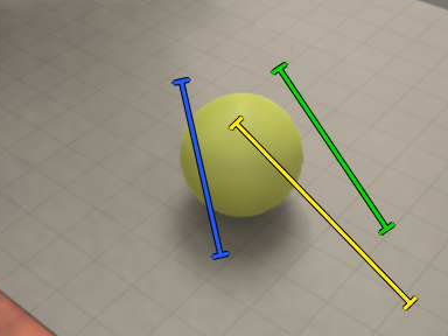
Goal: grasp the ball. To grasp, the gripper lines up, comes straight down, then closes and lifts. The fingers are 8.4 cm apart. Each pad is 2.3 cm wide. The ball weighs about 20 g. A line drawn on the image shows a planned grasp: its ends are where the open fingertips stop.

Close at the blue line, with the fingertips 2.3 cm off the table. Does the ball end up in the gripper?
Yes.
